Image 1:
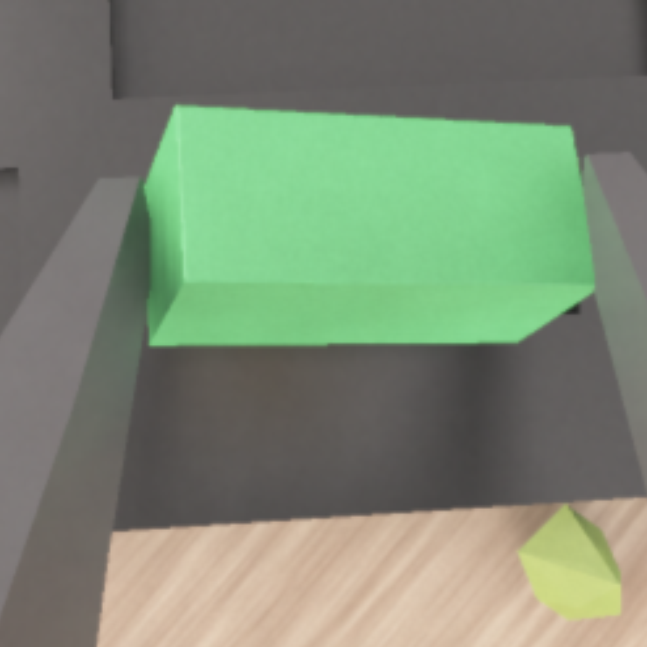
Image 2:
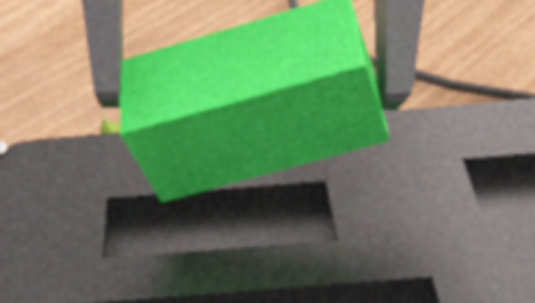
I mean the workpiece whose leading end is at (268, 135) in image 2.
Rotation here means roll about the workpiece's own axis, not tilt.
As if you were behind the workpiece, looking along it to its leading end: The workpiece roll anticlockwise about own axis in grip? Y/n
Yes
